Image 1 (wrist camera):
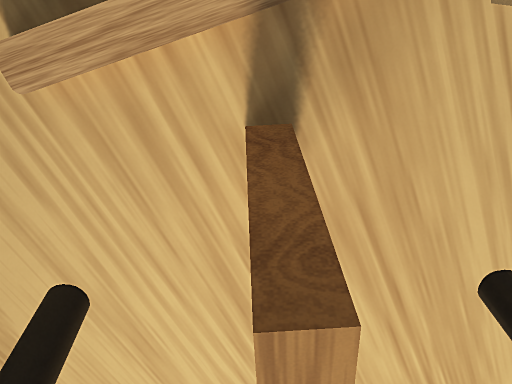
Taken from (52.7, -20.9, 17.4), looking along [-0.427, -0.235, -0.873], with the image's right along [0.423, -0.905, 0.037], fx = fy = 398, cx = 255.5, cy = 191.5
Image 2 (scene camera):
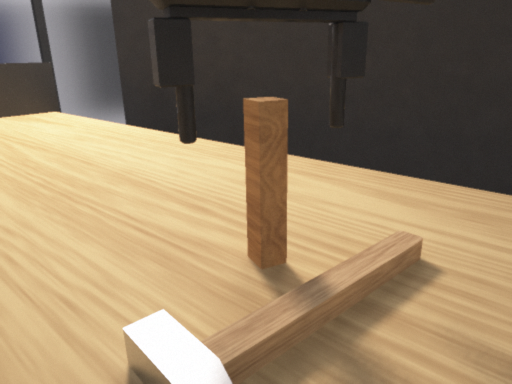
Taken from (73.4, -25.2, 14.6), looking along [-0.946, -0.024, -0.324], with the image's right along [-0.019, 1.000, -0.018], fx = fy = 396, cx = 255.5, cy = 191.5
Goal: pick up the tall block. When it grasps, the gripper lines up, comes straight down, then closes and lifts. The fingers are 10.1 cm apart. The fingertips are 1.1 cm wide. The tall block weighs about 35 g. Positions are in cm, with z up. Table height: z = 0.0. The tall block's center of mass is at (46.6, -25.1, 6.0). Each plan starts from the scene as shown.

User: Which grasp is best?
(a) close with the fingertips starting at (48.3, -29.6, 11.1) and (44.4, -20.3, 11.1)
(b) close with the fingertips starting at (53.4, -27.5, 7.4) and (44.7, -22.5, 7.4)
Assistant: (a)

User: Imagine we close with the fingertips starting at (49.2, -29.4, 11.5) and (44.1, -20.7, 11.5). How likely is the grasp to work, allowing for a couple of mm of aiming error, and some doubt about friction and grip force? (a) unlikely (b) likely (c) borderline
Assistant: b

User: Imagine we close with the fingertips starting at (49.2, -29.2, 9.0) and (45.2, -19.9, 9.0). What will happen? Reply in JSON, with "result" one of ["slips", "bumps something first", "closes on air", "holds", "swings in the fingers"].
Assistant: {"result": "holds"}

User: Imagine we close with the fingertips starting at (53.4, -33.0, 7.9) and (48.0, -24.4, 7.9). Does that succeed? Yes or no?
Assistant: No

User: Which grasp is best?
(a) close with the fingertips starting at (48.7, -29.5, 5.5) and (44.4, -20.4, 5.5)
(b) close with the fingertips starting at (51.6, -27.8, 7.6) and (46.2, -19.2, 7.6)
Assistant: (a)

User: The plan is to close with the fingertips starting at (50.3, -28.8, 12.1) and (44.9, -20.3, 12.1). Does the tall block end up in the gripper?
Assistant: No.

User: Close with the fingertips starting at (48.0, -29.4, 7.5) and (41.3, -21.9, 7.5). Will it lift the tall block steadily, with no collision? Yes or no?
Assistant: No

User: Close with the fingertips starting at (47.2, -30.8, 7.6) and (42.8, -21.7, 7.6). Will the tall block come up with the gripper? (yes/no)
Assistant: no
